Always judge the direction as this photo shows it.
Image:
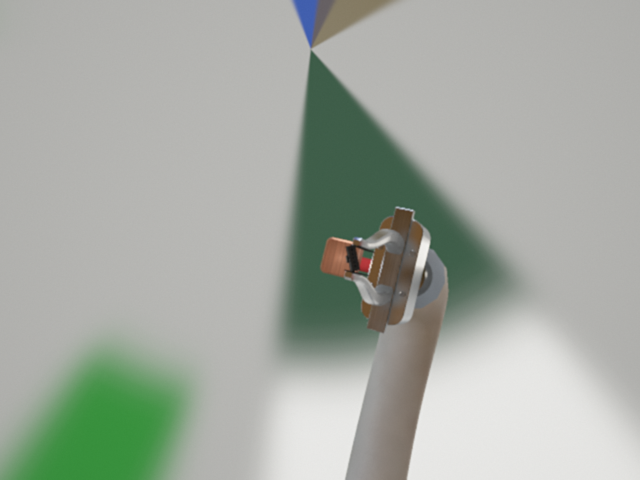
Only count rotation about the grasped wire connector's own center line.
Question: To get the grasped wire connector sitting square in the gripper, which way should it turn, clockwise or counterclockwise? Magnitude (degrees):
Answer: 24.7° clockwise

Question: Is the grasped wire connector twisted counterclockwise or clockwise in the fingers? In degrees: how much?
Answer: 24.7° counterclockwise

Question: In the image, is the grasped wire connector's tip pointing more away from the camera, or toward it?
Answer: toward
